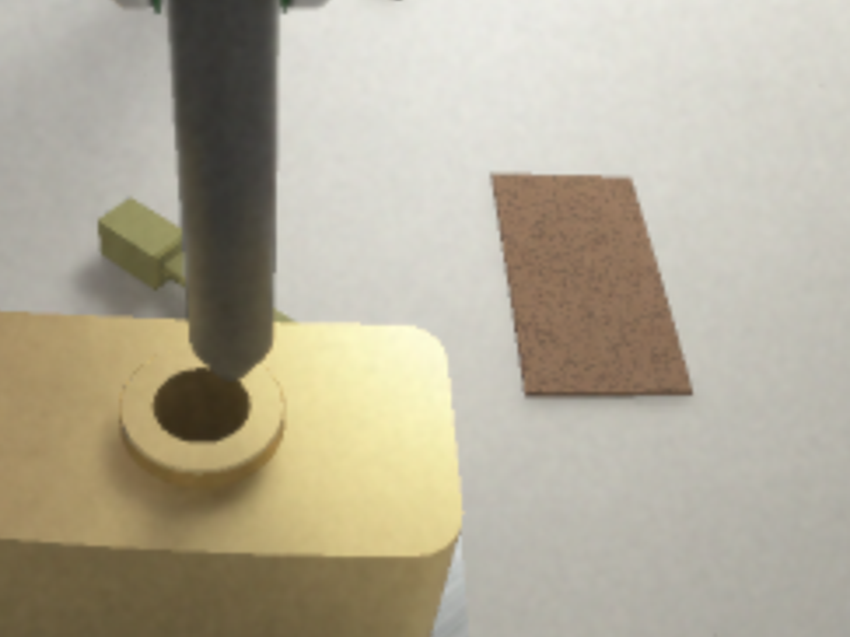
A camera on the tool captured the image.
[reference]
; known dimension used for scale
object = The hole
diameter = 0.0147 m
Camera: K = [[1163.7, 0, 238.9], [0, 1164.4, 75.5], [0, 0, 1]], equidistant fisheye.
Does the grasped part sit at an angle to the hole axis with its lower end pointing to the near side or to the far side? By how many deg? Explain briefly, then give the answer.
If it were straight, the grasped part would be seen about 41° from end-on
It's seen about 35° from end-on
Its top leans 41 - 35 = 6° to the near side, so its lower end points to the far side
Answer: Far side, 6°
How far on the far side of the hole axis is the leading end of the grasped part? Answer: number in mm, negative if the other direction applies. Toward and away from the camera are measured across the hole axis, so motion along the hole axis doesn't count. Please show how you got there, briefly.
Lower end at (232, 365), hole at (201, 404)
Gap along the axis ≈ 9.5 mm
Pushed straight in, it lands at (232, 407)
Its miss has a component of 2.7 px to the near side
Scale that way ≈ 5.14 px/mm
Offset = 2.7 / 5.14 = 0.5 mm
Answer: -0.5
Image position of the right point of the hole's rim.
(250, 403)
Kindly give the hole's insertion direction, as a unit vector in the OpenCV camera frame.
[0.00, 0.82, 0.57]
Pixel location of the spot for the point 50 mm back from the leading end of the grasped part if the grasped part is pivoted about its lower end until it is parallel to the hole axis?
(231, 80)
